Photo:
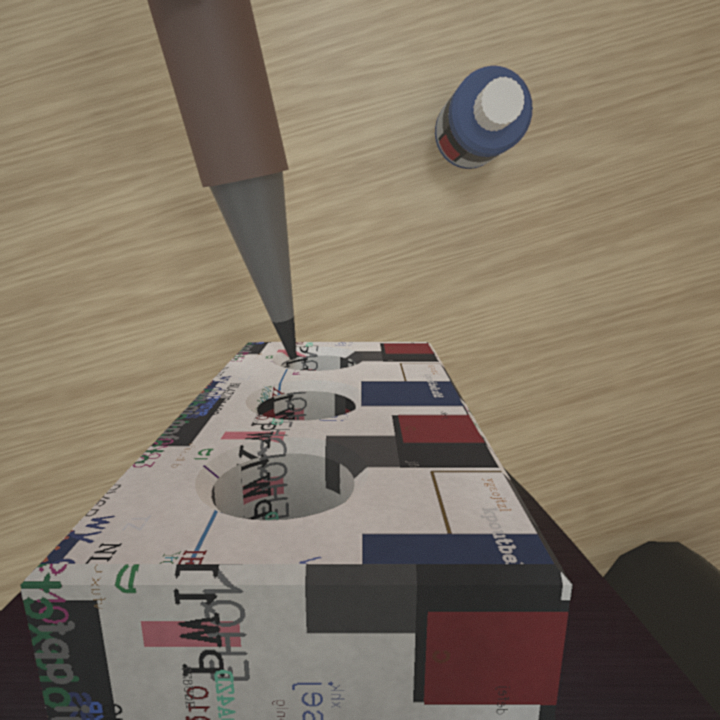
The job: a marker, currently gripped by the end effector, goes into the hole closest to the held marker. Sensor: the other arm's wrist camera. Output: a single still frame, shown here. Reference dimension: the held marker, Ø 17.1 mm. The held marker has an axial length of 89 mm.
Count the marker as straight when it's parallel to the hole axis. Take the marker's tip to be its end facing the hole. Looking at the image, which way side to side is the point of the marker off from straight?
Right

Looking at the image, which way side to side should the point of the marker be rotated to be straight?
Left

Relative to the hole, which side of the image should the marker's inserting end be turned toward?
Left

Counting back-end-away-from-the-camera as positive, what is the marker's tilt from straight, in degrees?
-7 degrees

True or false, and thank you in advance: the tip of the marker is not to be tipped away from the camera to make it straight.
True

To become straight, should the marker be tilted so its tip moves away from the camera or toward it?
It should be tilted so its tip moves toward the camera.

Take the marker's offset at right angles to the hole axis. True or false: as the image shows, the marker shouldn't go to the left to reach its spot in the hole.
True
